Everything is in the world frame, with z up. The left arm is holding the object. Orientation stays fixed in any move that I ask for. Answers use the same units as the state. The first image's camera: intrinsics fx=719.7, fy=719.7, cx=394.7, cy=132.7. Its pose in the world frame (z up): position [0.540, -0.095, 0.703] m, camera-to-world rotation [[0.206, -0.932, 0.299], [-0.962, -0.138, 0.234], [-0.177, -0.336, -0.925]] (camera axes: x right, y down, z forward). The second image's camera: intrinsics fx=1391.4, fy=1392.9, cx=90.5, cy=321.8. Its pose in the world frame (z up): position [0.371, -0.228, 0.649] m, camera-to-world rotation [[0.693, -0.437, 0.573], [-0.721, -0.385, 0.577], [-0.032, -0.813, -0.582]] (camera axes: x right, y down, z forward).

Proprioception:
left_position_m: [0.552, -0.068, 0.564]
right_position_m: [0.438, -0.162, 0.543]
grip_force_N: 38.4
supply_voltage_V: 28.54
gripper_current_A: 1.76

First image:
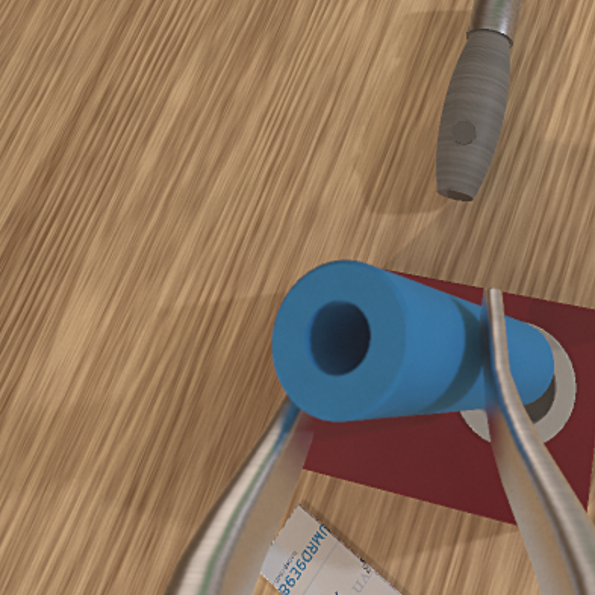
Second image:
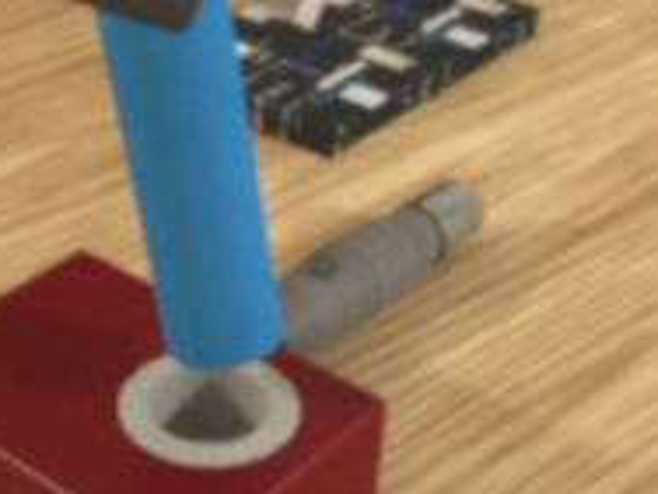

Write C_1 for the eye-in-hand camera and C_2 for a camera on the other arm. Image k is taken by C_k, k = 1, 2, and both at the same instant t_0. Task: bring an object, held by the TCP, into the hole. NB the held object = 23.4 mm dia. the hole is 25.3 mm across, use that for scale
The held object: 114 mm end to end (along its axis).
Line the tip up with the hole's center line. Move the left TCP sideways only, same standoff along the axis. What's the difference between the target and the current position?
[-0.005, -0.001, 0.000]

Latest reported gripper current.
1.76 A

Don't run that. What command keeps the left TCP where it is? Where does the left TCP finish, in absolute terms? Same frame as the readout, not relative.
[0.552, -0.068, 0.564]
